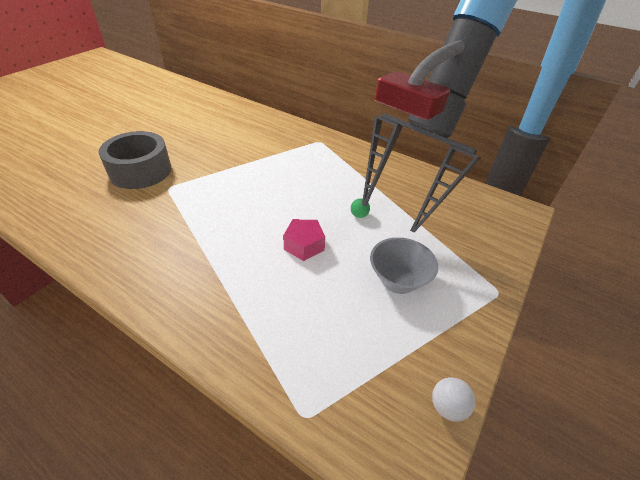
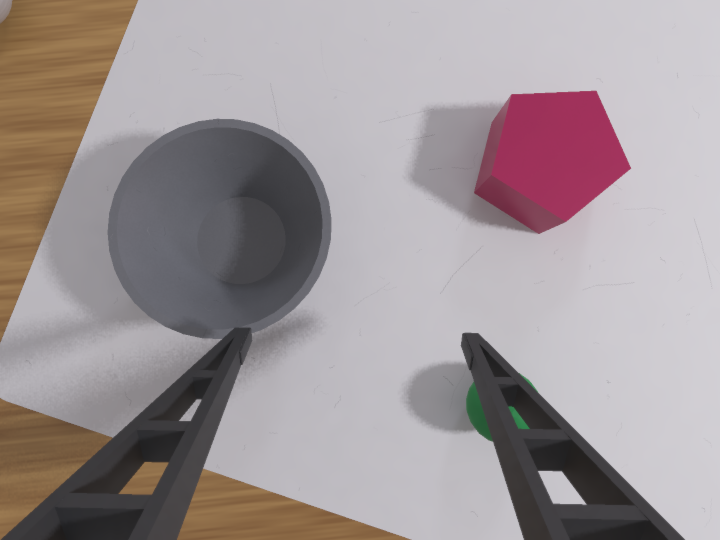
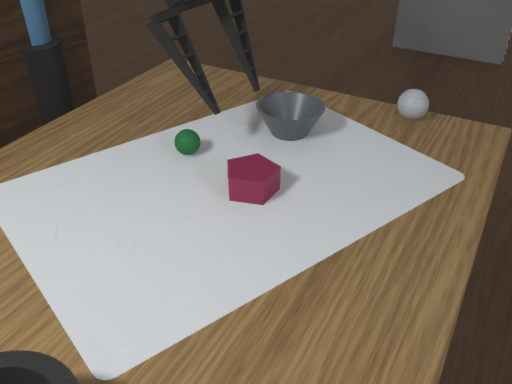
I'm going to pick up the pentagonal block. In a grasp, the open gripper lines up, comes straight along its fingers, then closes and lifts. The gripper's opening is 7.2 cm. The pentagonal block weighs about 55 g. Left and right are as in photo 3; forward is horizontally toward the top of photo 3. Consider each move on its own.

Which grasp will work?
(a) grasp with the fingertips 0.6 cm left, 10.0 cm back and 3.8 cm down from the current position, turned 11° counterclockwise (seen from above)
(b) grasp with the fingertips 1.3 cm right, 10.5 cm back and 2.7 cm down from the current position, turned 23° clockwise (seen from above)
(b)

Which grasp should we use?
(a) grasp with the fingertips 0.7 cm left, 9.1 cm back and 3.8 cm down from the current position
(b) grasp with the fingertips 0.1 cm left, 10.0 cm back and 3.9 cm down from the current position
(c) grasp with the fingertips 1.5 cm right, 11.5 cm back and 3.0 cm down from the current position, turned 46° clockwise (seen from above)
(c)

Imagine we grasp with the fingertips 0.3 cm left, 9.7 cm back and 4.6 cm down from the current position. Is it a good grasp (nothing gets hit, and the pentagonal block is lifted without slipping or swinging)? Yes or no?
No

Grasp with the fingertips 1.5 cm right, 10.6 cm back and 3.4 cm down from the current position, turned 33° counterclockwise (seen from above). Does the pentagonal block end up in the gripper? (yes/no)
yes

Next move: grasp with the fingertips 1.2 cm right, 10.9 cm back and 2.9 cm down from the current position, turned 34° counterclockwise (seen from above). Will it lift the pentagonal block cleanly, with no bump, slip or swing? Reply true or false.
true

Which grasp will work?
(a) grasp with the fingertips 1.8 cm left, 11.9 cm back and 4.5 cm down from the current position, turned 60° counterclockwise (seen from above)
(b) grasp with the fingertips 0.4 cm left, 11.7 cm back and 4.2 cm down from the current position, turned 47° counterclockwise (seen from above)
(b)

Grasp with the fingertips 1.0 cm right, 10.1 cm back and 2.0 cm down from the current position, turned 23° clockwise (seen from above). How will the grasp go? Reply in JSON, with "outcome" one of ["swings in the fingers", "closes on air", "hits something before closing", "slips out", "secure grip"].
{"outcome": "closes on air"}

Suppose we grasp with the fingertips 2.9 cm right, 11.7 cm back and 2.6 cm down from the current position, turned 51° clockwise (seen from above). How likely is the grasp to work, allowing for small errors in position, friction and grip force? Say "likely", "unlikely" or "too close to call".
too close to call

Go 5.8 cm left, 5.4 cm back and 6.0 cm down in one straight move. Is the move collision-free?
No

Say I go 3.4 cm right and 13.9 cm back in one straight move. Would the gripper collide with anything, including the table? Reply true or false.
false
